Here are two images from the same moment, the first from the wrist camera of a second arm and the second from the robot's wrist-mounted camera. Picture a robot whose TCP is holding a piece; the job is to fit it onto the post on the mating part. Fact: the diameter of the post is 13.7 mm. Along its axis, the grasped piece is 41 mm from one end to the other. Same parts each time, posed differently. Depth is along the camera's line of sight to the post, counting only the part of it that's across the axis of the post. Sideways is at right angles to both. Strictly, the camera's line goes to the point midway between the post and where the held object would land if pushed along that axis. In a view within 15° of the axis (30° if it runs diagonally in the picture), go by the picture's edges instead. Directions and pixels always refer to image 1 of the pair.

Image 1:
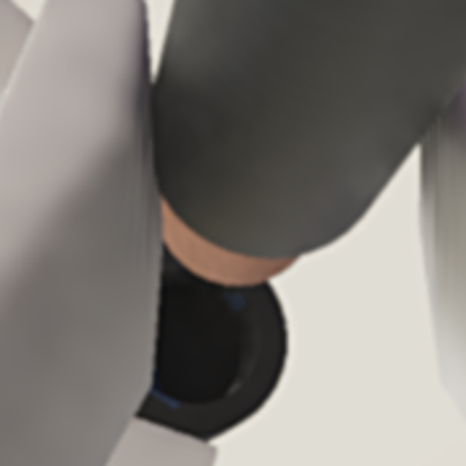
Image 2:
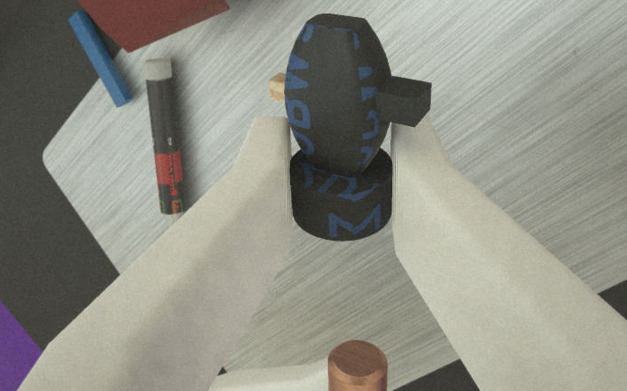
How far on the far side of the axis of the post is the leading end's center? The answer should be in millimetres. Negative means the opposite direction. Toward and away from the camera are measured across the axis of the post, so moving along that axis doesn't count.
-2.9
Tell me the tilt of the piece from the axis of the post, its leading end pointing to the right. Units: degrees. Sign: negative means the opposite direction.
5
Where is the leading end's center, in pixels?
[193, 334]
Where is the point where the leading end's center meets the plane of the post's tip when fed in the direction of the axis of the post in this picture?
[238, 247]
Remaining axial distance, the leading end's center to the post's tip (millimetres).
39.0 mm

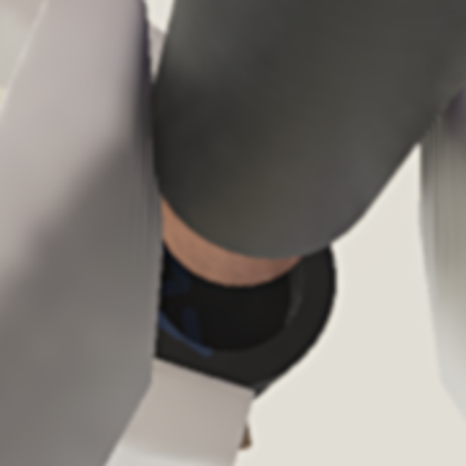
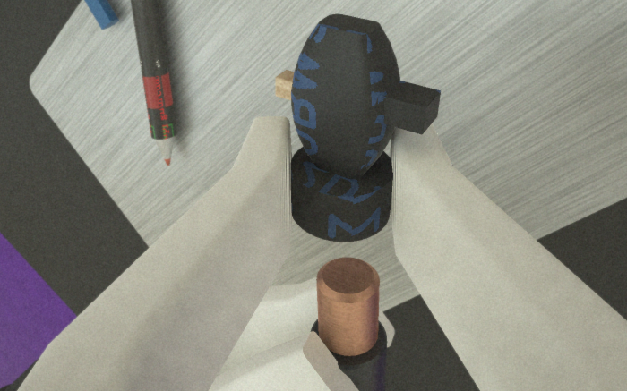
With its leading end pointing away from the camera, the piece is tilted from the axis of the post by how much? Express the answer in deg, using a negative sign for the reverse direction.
-3
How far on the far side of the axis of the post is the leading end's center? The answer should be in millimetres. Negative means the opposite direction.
-1.2
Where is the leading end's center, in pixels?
[227, 274]
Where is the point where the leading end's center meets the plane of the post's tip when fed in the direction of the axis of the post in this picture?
[250, 230]
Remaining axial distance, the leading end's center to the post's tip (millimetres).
16.5 mm

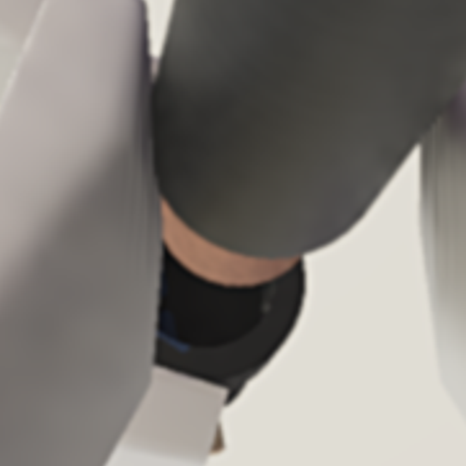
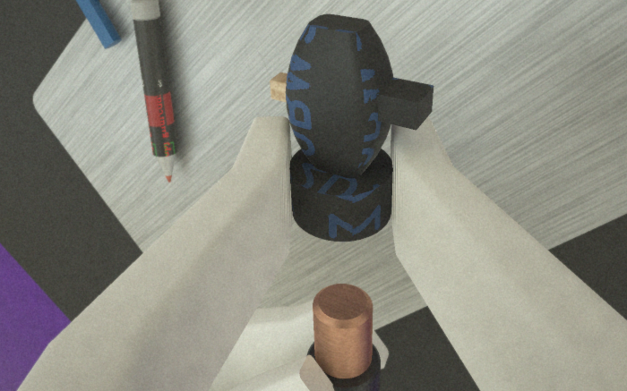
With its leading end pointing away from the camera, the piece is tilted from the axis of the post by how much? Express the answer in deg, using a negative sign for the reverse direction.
0
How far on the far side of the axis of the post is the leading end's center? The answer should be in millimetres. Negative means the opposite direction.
0.0
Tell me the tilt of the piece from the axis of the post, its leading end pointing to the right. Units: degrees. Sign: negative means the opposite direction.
0
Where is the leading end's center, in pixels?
[203, 274]
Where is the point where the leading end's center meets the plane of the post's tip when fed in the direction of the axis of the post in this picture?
[234, 206]
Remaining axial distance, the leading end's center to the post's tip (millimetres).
26.1 mm

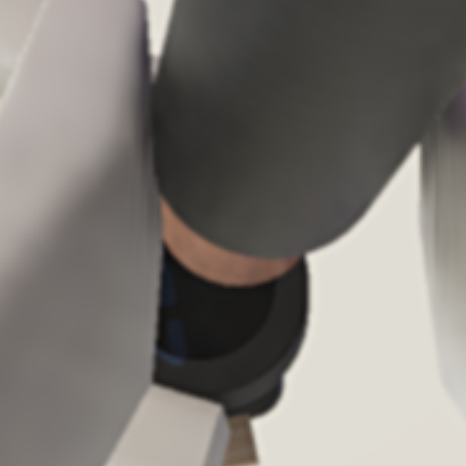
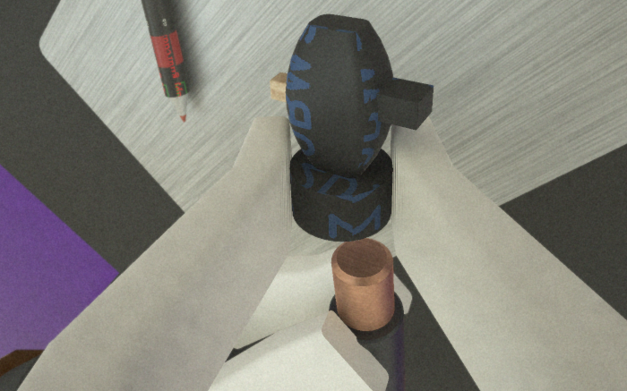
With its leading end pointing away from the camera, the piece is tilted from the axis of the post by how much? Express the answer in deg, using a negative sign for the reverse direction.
-5
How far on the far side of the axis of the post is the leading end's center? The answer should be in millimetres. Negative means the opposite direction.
-3.4
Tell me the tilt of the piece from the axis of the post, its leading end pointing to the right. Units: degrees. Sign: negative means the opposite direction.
-8
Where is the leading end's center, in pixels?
[198, 282]
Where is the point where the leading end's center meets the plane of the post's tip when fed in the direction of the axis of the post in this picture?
[217, 242]
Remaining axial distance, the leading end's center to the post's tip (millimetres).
15.8 mm

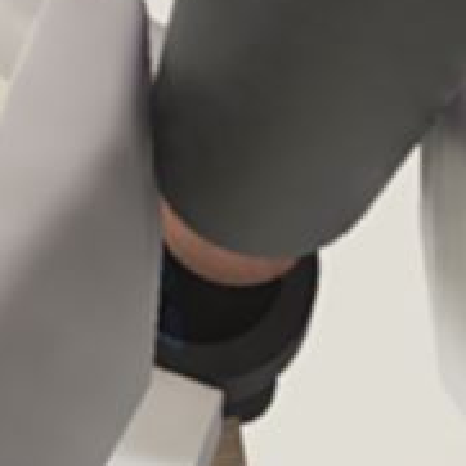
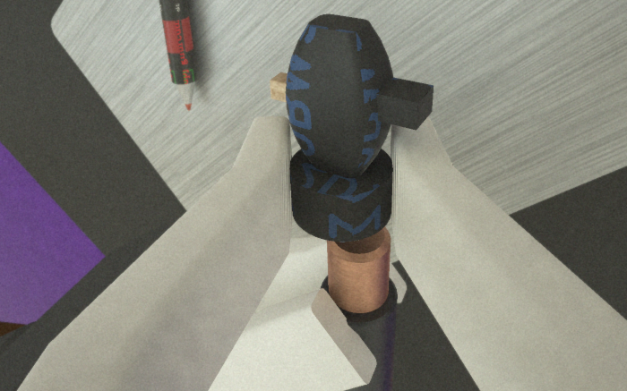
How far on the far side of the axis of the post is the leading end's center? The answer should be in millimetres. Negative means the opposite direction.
-3.6
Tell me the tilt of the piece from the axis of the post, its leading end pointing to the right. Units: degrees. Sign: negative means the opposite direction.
-6
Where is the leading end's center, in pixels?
[203, 264]
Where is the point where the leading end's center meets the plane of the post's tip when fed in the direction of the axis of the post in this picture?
[212, 242]
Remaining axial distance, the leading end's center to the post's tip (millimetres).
7.8 mm
